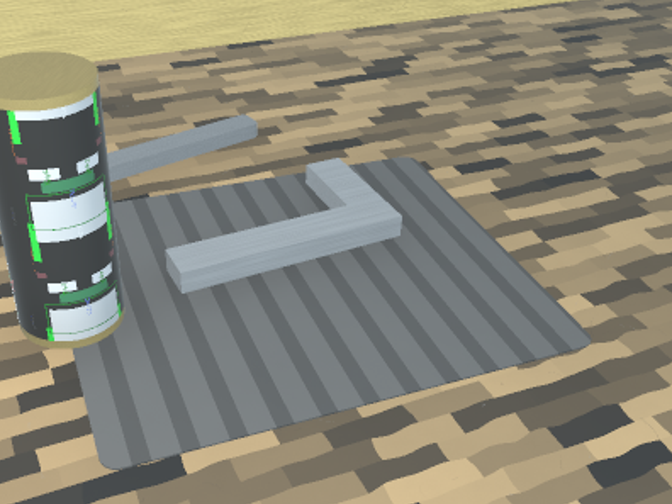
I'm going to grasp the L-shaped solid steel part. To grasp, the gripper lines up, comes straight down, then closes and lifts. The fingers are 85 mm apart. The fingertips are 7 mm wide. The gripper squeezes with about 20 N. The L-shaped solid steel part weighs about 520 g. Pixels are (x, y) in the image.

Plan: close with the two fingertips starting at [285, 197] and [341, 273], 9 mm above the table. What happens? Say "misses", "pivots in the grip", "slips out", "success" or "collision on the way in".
success
